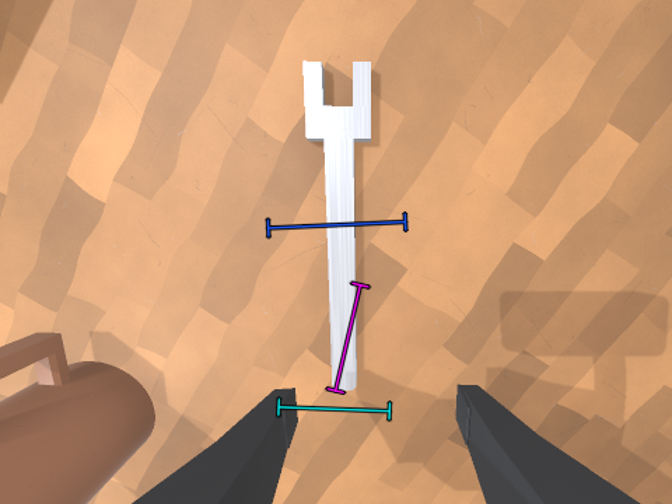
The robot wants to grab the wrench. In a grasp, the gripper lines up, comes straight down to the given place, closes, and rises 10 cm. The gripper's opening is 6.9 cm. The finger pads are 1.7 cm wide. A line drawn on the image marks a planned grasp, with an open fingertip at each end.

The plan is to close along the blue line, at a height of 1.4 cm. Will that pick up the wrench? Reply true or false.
false
